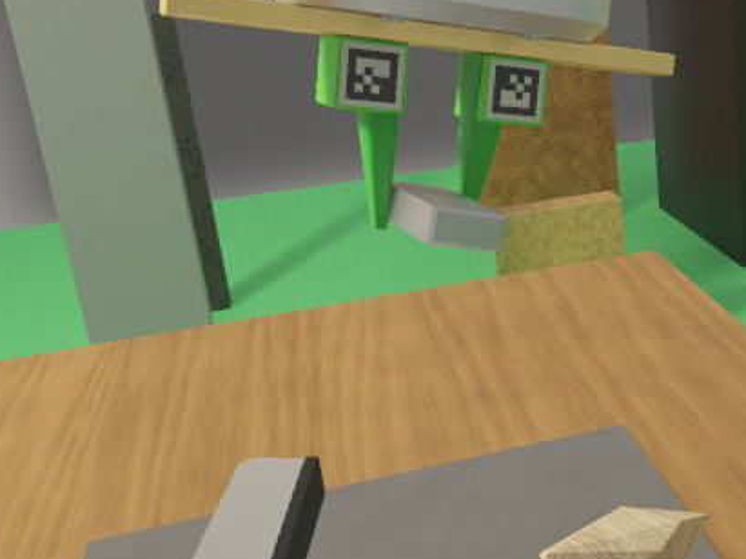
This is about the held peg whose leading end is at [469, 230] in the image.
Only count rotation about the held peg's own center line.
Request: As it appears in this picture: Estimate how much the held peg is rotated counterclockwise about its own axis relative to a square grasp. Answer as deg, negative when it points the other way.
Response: -4
